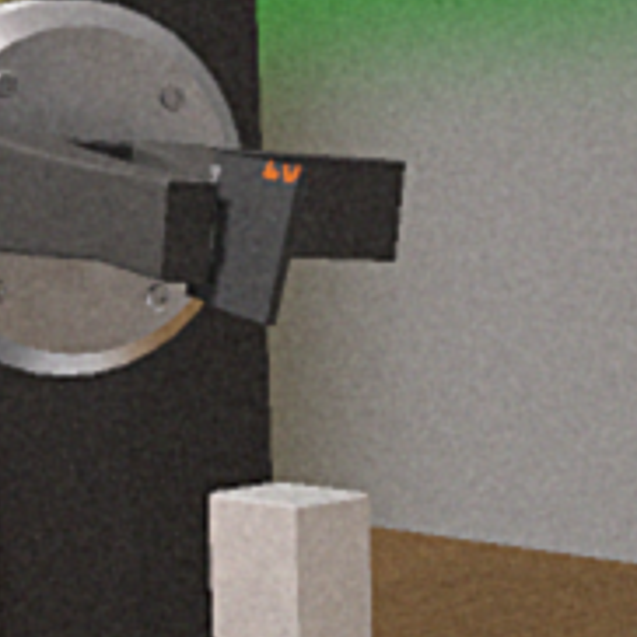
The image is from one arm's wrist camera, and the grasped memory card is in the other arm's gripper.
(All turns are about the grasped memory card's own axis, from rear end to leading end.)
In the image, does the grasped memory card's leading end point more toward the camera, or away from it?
Toward

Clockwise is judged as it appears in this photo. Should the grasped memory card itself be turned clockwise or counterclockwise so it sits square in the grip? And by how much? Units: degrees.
8.9° counterclockwise
